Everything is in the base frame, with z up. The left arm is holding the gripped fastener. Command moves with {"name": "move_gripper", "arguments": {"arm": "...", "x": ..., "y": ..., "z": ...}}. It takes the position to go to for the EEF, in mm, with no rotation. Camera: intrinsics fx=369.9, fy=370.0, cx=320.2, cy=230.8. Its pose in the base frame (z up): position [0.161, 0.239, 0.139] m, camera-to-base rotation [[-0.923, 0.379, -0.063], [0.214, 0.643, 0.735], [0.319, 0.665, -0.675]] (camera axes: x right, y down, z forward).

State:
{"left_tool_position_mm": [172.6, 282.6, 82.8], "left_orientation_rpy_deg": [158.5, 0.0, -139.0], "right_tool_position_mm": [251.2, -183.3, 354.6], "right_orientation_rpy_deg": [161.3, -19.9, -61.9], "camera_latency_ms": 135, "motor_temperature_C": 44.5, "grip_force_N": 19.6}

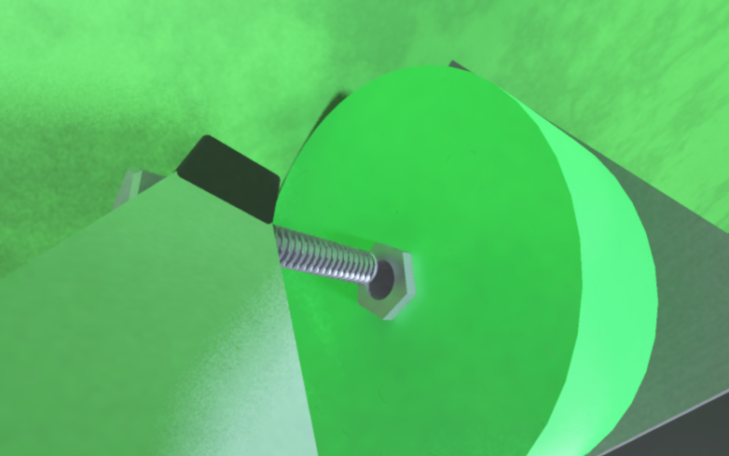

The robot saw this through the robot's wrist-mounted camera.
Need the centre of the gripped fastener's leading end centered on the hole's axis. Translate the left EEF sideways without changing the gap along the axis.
{"name": "move_gripper", "arguments": {"arm": "left", "x": 172.6, "y": 282.6, "z": 86.0}}
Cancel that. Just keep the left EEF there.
{"name": "move_gripper", "arguments": {"arm": "left", "x": 172.6, "y": 282.6, "z": 82.8}}
